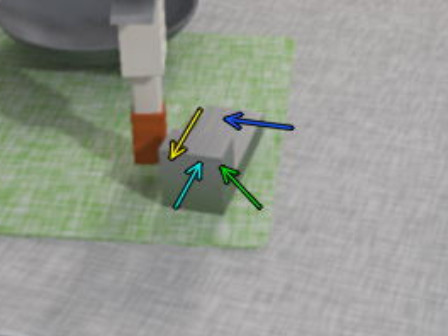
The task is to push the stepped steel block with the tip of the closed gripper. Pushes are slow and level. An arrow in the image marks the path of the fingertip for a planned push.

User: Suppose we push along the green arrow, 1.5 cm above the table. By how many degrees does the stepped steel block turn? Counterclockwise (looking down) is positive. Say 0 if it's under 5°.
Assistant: -13
